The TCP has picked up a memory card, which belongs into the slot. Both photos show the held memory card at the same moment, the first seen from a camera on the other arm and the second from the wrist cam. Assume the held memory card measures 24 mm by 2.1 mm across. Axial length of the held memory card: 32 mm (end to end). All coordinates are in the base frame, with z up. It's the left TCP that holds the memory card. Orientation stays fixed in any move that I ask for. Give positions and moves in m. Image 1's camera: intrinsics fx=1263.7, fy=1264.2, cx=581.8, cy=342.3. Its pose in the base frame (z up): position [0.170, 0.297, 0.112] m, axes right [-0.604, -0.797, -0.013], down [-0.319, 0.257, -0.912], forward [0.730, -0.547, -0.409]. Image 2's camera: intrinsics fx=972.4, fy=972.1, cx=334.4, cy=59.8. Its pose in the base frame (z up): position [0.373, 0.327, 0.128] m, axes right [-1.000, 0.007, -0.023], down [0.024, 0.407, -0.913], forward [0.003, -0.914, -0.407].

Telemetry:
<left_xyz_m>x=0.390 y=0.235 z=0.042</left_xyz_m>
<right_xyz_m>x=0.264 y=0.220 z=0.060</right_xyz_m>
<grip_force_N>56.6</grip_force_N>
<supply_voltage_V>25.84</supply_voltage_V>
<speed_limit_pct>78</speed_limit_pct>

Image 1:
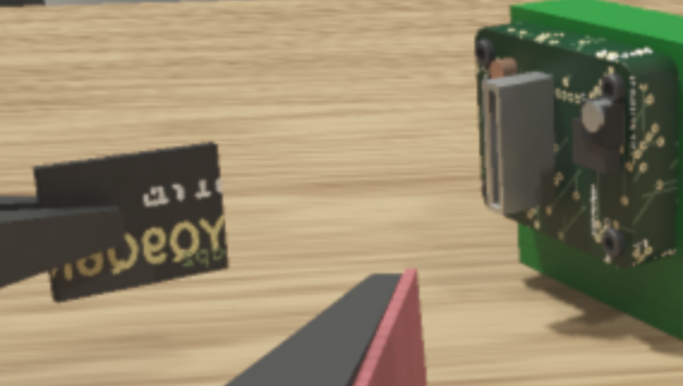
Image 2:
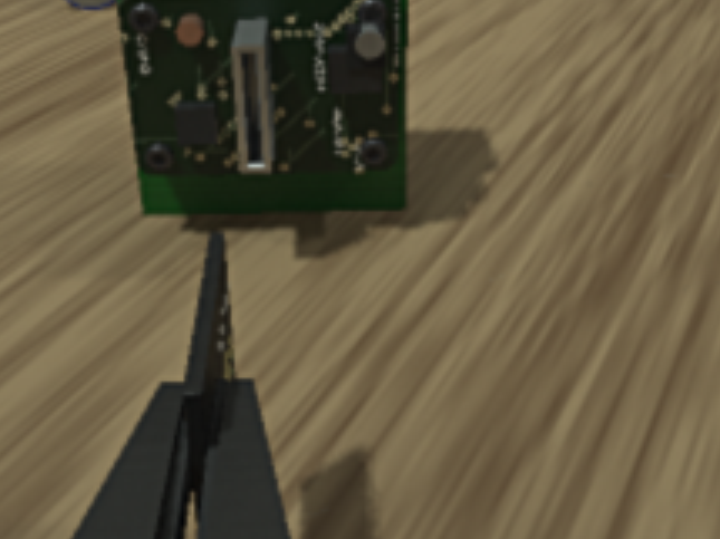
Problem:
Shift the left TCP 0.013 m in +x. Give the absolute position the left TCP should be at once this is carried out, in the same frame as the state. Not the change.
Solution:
x=0.403 y=0.235 z=0.042
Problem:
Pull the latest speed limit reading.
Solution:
78%
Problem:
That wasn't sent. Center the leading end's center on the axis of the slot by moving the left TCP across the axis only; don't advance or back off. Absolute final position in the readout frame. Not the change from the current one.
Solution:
x=0.390 y=0.235 z=0.042
